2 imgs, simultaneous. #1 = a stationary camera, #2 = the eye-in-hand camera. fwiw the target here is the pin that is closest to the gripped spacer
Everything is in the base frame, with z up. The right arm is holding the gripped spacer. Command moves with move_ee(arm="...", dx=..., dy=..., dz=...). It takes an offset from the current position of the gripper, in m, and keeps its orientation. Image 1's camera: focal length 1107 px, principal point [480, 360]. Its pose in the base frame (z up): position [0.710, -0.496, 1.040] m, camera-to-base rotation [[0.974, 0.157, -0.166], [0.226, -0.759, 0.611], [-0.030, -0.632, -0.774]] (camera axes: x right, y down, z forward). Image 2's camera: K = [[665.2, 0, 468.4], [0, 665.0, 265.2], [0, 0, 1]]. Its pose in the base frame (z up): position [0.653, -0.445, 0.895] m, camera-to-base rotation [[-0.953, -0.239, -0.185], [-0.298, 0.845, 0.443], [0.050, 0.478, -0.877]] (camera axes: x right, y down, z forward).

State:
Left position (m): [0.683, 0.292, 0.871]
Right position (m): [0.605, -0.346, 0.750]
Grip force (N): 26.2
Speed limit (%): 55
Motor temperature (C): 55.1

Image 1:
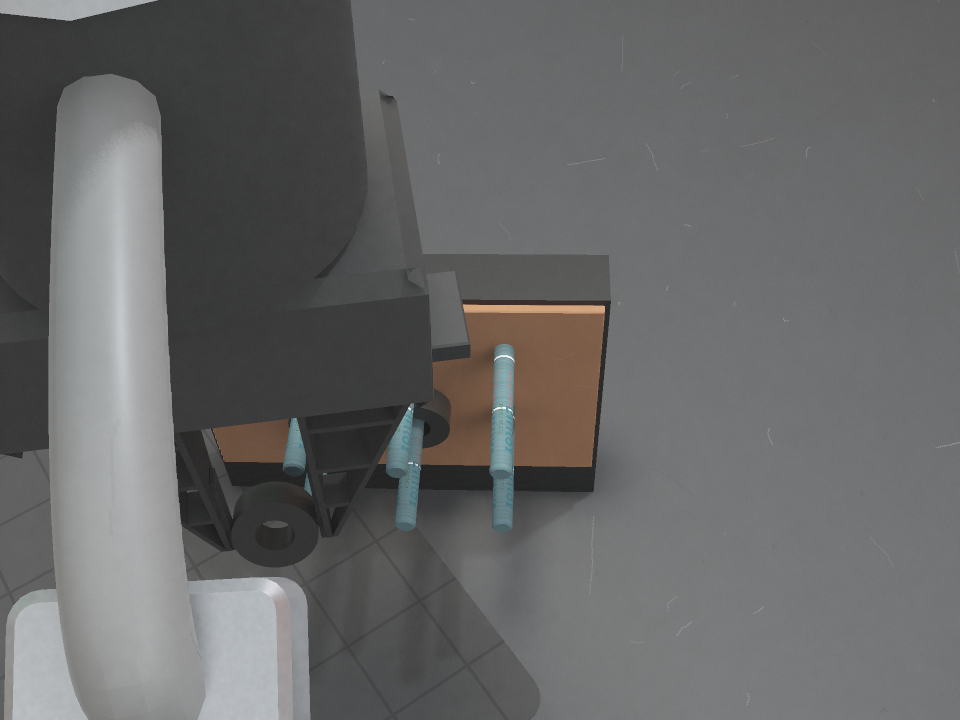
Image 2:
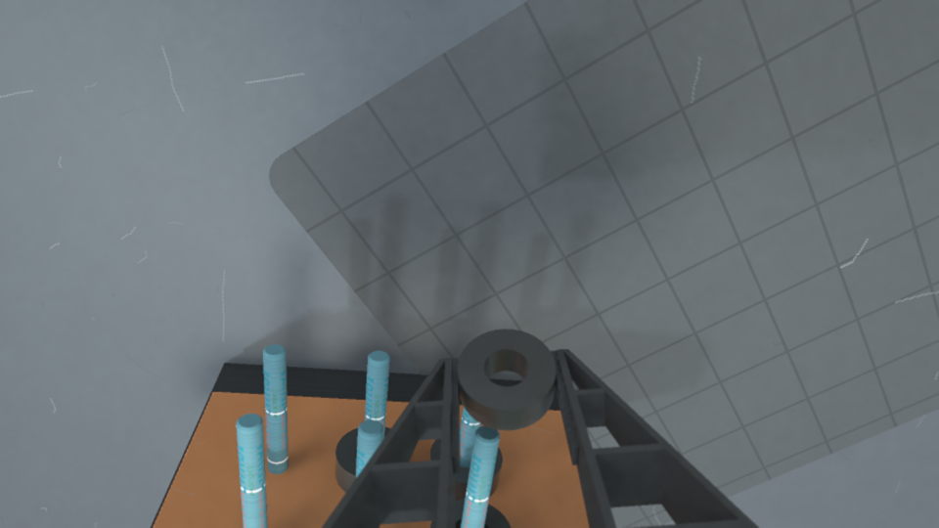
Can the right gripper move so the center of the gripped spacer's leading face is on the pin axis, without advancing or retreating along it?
move_ee(arm="right", dx=0.003, dy=0.001, dz=0.001)
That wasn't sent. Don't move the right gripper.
move_ee(arm="right", dx=0.000, dy=0.000, dz=0.000)
